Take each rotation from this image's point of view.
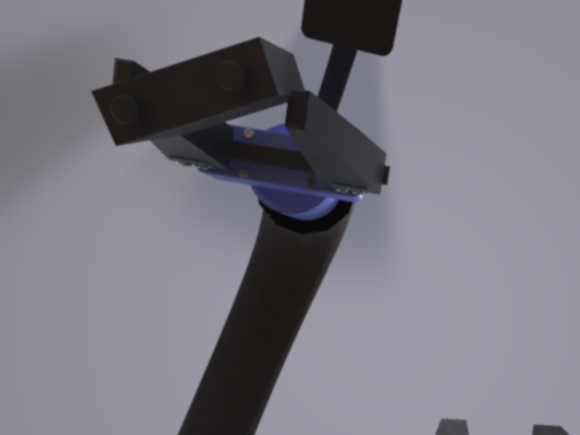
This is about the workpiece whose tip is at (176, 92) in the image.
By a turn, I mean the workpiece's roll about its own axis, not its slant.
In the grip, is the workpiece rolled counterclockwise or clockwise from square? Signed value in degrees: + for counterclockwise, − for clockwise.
25
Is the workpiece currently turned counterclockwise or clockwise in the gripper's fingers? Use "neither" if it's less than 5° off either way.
counterclockwise
